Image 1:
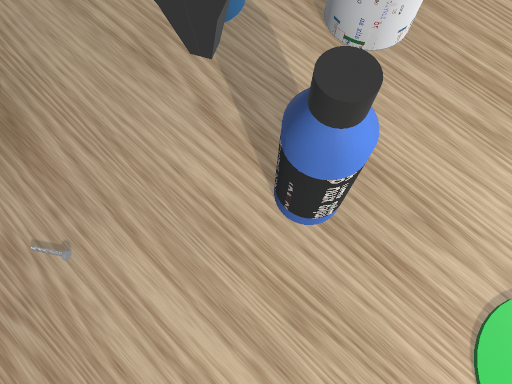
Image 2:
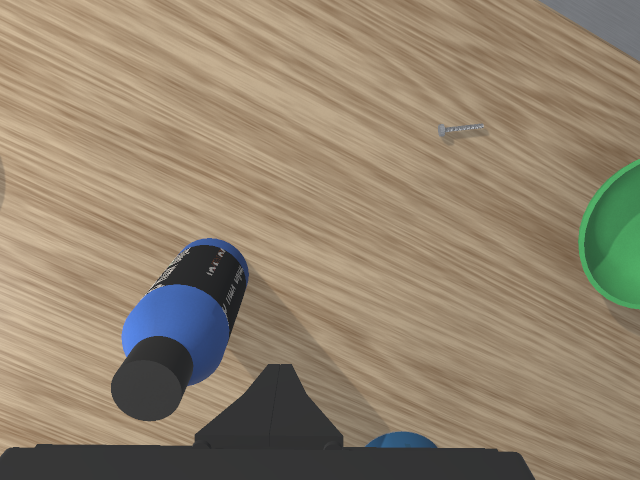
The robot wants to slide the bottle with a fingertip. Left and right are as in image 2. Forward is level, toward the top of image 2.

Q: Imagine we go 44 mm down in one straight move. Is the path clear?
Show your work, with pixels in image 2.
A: Path of the gripper's tip: [280, 372] to [286, 320]
Height above the table: 145 mm to 101 mm
Nothing is in the way.
Answer: Yes.
